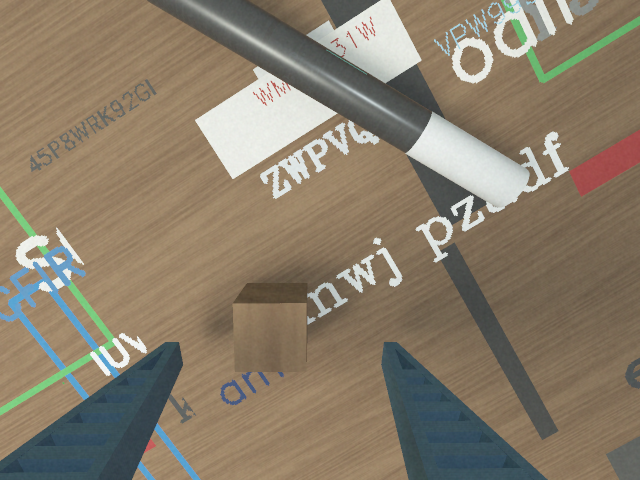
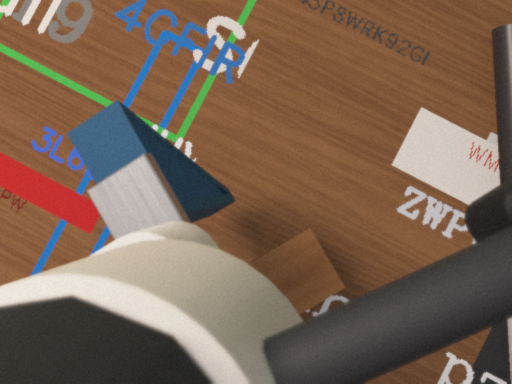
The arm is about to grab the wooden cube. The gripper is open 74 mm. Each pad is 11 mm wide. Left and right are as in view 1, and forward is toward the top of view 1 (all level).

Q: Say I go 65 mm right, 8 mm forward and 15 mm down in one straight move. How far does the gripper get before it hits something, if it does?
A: About 24 mm
